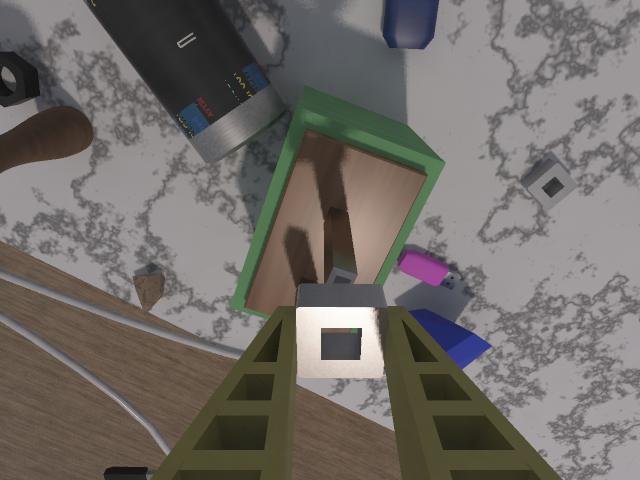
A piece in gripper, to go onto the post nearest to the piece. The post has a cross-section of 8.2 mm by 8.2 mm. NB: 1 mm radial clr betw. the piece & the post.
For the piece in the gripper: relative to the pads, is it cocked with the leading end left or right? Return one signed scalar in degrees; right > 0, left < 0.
0

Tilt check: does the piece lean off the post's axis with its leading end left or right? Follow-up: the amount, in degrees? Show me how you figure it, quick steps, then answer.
Leading end at (339, 317)
10 mm back along its center line: (340, 341)
If it were straight, that would be at (340, 341)
The difference has a component of 0.0 px right
At about 3.93 px/mm, that's 0.0 / 3.93 = 0.0 mm
Its tail end leans asin(0.0 / 10) = 0° that way
Final answer: 0 degrees

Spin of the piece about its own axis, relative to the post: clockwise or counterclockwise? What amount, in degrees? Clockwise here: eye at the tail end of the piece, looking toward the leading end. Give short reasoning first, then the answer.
Across its leading end, its midline runs from (298, 317) to (380, 318)
Matched to the post, that would run from (301, 306) to (376, 329)
So it's rolled about 20° counterclockwise
Final answer: 20 degrees counterclockwise

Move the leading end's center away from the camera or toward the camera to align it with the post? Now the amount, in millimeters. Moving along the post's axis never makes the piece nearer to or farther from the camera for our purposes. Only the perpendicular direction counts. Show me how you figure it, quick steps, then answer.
Leading end at (339, 317), post at (341, 283)
Gap along the axis ≈ 16.3 mm
Pushed straight on, it lands at (337, 286)
Its miss has a component of 2.1 px away from the camera
Scale that way ≈ 2.74 px/mm
Offset = 2.1 / 2.74 = 0.8 mm
Final answer: 0.8 mm toward

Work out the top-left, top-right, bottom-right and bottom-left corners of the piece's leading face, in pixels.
(298, 282), (382, 283), (377, 350), (299, 349)

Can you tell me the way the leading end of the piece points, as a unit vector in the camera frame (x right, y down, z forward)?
[0.01, -0.43, 0.90]

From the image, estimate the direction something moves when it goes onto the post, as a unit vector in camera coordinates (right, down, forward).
[0.01, -0.43, 0.90]
